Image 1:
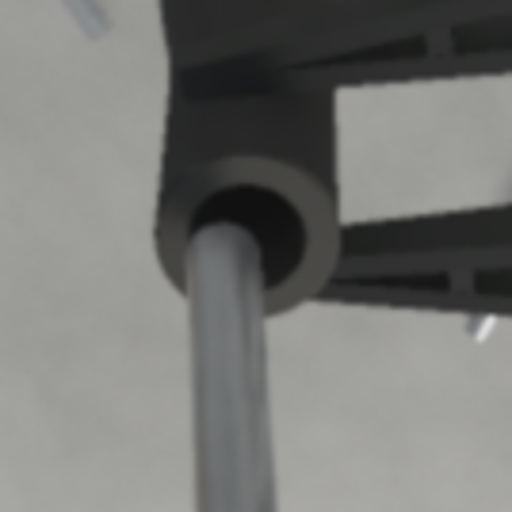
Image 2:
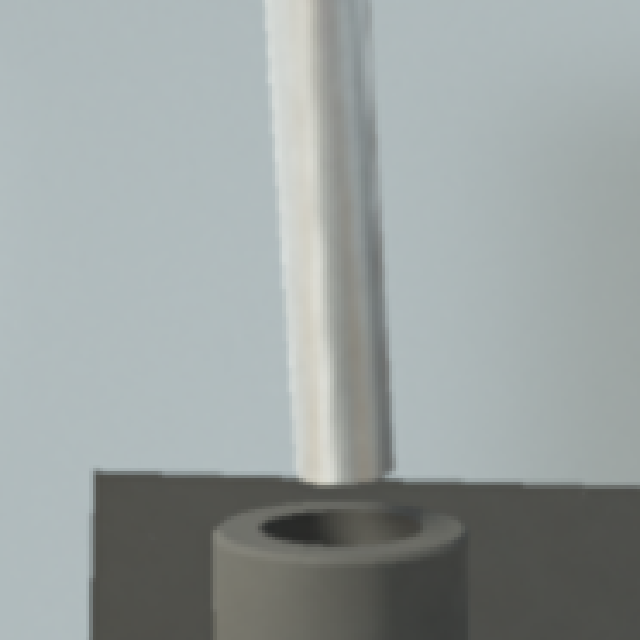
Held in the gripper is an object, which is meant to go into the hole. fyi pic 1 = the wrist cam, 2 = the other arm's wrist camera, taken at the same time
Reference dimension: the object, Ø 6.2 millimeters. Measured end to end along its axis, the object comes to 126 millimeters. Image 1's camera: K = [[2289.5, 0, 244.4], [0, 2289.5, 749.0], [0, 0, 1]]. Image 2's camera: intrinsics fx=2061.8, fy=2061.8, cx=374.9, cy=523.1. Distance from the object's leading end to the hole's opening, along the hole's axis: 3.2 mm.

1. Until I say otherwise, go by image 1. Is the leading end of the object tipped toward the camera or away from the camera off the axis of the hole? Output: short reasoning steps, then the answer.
Leading end at (222, 256)
30 mm back along its center line: (234, 466)
If it were straight, that would be at (212, 450)
The difference has a component of 15.8 px away from the camera
At about 11.45 px/mm, that's 15.8 / 11.45 = 1.4 mm
Its rear end leans asin(1.4 / 30) = 3° that way, so its leading end points toward the camera
Final answer: Toward
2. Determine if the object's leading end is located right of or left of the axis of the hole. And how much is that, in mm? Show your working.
Leading end at (222, 256), hole at (247, 239)
Gap along the axis ≈ 3.2 mm
Pushed straight in, it lands at (223, 239)
Its miss has a component of 23.4 px left
Scale that way ≈ 11.78 px/mm
Offset = 23.4 / 11.78 = 2.0 mm
Final answer: 2.0 mm left
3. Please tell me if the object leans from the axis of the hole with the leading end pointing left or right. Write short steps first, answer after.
Leading end at (222, 256)
30 mm back along its center line: (234, 466)
If it were straight, that would be at (212, 450)
The difference has a component of 21.9 px right
At about 13.51 px/mm, that's 21.9 / 13.51 = 1.6 mm
Its rear end leans asin(1.6 / 30) = 3° that way, so its leading end points left
Final answer: Left
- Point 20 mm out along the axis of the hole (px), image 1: (242, 359)
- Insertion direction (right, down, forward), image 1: [0.02, -0.64, 0.77]
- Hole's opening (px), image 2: (341, 527)
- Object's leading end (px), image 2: (346, 471)
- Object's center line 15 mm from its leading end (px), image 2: (331, 231)
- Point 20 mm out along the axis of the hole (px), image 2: (340, 202)
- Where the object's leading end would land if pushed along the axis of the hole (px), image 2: (346, 520)
